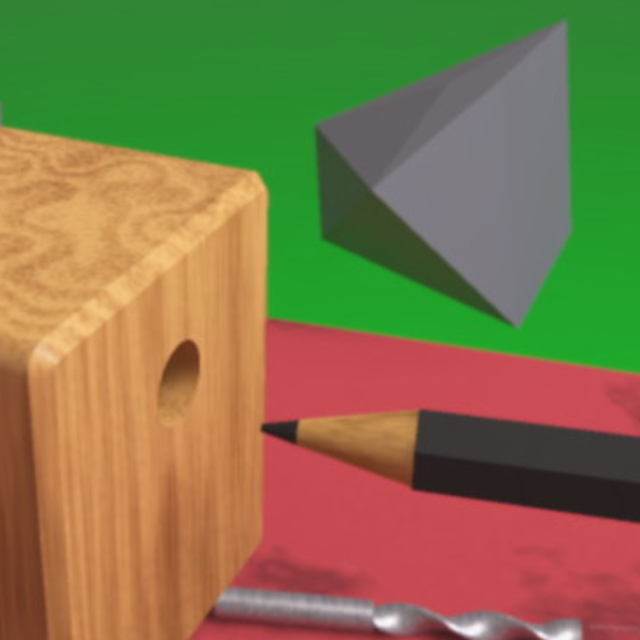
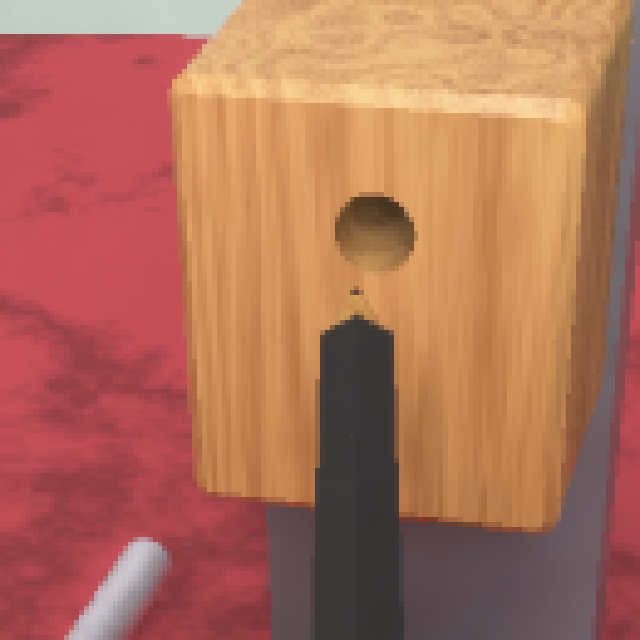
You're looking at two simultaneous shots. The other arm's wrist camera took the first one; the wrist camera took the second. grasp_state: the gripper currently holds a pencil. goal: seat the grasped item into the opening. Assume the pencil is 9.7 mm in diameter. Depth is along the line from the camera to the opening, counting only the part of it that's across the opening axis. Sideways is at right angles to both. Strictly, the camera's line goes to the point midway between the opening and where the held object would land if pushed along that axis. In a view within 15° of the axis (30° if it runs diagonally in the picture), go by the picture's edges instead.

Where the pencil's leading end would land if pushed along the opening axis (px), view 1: [180, 404]
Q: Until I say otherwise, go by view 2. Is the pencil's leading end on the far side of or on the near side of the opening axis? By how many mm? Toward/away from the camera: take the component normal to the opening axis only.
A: Far side, 2 mm
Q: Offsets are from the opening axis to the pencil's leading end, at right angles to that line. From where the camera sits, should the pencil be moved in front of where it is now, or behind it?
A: in front
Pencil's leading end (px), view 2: [356, 291]
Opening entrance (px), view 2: [374, 234]
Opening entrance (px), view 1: [179, 383]
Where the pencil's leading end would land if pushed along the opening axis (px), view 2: [375, 257]
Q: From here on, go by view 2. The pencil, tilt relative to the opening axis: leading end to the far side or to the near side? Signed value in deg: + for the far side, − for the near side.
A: 7
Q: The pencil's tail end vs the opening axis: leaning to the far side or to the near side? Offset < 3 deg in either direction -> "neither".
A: Near side
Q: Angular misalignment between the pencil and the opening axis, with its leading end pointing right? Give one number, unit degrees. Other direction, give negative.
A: -12
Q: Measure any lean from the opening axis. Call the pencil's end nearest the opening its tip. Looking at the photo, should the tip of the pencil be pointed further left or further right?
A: It should be pointed further right.
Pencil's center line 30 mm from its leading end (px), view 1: [550, 467]
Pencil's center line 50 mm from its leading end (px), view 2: [357, 499]
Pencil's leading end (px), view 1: [261, 427]
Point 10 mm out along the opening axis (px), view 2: [355, 268]
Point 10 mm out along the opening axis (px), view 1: [260, 406]
